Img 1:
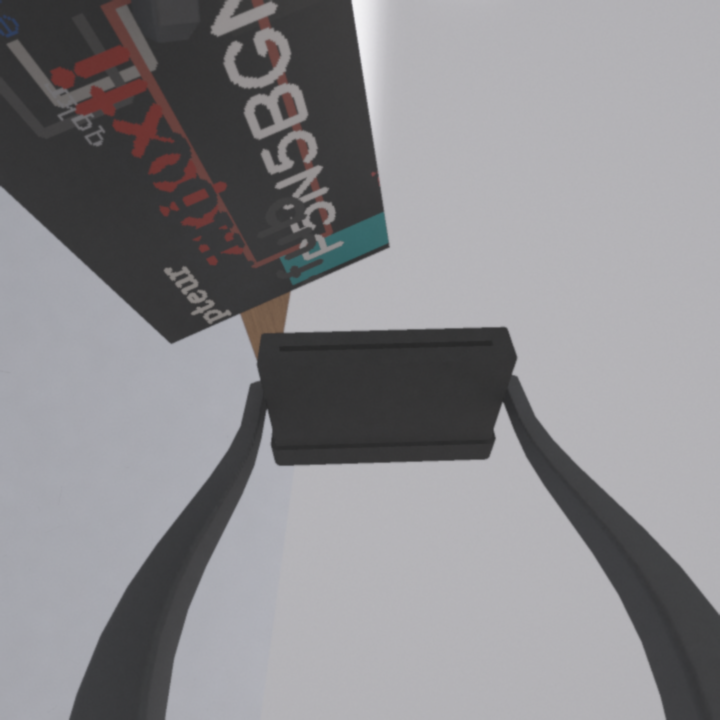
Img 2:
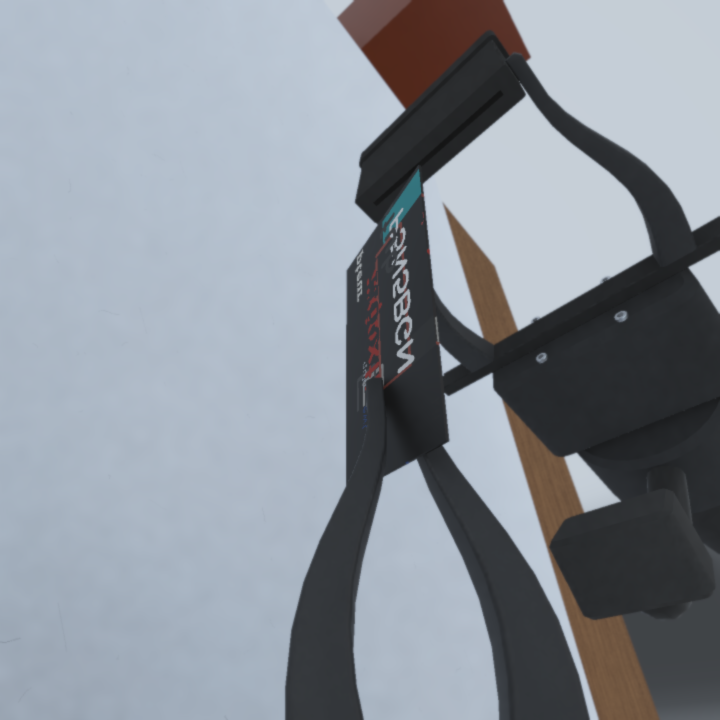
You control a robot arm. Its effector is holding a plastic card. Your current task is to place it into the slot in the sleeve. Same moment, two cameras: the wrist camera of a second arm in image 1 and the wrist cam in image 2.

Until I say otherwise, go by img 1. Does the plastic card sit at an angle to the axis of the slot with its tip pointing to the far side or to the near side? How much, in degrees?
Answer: 16° to the far side
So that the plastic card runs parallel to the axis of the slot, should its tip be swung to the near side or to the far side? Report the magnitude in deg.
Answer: 16° to the near side
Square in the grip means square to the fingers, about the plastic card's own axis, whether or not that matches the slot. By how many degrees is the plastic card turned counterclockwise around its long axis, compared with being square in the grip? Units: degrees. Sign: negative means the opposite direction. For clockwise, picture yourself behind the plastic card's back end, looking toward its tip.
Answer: -26
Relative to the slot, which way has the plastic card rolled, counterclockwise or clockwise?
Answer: Counterclockwise
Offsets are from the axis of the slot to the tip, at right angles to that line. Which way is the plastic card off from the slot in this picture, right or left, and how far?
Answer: Left, 24.5 mm
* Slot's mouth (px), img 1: [386, 346]
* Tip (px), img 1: [281, 294]
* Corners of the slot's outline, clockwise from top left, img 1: [280, 346], [490, 340], [491, 345], [280, 351]
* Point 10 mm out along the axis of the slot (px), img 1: [387, 316]
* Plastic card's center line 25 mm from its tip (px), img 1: [240, 218]
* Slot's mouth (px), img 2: [432, 153]
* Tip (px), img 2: [378, 224]
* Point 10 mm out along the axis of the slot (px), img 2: [433, 164]
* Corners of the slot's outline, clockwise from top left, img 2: [373, 202], [498, 91], [502, 95], [377, 205]
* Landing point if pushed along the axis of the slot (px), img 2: [381, 200]
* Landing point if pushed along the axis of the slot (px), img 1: [290, 350]
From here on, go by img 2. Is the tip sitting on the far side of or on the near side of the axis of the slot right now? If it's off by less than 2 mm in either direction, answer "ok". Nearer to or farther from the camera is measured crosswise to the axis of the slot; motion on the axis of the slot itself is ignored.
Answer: Far side
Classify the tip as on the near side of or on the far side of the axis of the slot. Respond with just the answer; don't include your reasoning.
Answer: Far side
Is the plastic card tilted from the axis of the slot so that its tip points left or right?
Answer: Left
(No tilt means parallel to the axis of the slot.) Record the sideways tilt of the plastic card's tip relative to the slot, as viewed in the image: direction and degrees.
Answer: Left, 5°
